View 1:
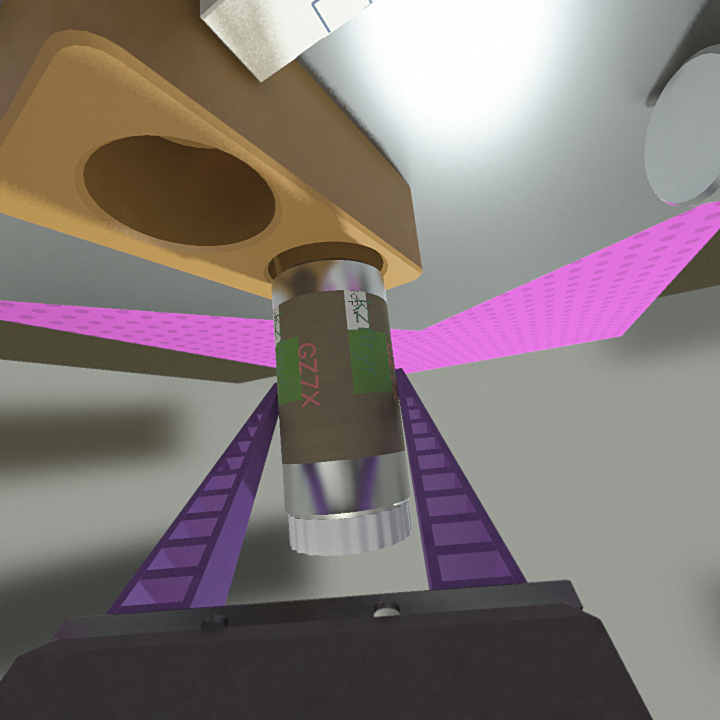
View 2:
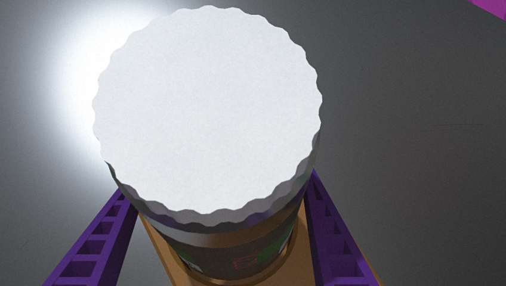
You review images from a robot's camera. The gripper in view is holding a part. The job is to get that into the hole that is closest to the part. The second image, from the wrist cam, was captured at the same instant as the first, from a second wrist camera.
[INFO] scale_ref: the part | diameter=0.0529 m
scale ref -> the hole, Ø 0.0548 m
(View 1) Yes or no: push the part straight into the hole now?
Yes. It's lined up and straight, so push it straight in.
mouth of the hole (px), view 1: x=326, y=273
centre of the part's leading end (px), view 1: x=328, y=282
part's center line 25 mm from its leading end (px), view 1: x=332, y=332
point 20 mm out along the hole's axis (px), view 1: x=330, y=313
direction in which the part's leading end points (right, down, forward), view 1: [-0.10, -0.97, 0.20]
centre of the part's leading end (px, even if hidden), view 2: x=230, y=217
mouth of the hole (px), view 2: x=231, y=220
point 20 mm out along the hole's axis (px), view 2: x=229, y=209
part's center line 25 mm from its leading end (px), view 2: x=227, y=202
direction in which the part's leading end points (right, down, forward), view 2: [0.00, 0.37, 0.93]
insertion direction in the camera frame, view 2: [0.00, 0.37, 0.93]
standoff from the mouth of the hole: 4 mm
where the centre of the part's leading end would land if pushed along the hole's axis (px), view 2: x=230, y=220
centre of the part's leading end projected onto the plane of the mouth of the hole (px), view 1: x=327, y=273
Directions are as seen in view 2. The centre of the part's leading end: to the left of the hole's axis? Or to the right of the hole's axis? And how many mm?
0 mm
